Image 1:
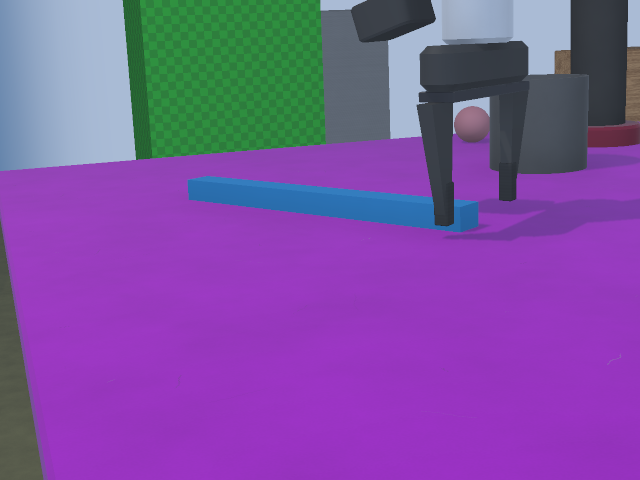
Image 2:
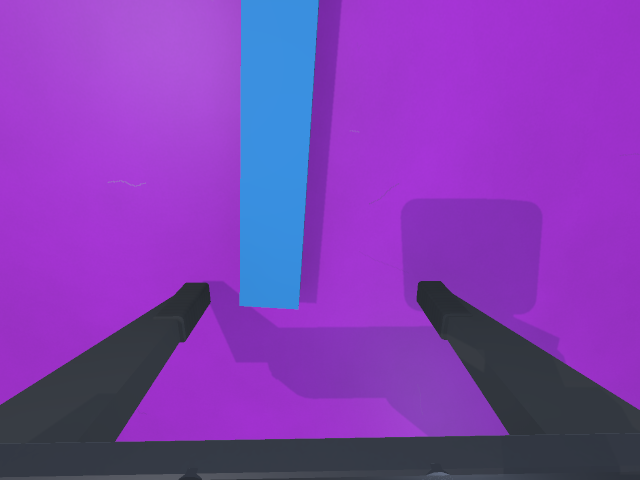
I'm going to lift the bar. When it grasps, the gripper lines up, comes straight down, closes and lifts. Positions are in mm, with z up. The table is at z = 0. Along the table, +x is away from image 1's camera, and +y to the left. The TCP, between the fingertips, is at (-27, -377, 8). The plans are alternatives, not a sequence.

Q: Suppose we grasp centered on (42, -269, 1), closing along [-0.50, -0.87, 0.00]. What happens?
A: A finger hits the bar on the way in.

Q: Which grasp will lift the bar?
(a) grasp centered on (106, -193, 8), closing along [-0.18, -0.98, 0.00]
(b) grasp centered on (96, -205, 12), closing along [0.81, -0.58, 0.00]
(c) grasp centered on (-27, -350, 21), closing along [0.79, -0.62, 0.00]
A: (b)

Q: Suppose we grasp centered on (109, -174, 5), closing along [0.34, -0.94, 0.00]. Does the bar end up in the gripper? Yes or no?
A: No

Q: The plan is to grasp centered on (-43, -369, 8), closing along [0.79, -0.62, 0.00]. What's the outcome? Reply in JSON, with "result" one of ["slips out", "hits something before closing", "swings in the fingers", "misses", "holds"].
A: {"result": "holds"}

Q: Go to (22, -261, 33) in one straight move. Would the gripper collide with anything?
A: No.

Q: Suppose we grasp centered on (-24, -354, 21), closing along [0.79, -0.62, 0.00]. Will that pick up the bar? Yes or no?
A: No

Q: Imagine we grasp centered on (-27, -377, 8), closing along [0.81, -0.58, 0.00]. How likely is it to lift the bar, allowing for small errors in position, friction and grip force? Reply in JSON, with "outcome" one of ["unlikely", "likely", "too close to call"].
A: {"outcome": "likely"}

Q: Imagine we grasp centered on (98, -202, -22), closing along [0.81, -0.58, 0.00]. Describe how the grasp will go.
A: A finger hits the table on the way in.

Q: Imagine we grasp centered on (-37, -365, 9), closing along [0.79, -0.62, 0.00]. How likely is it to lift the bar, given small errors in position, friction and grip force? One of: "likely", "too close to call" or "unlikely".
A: likely

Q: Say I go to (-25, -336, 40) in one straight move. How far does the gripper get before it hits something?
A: All the way

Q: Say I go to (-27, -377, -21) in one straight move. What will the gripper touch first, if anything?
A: The table
